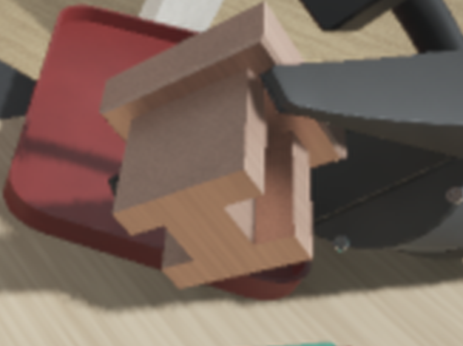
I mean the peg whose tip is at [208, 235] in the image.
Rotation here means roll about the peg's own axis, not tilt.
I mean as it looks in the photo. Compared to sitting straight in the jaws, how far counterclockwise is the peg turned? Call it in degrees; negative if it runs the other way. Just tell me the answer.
-15
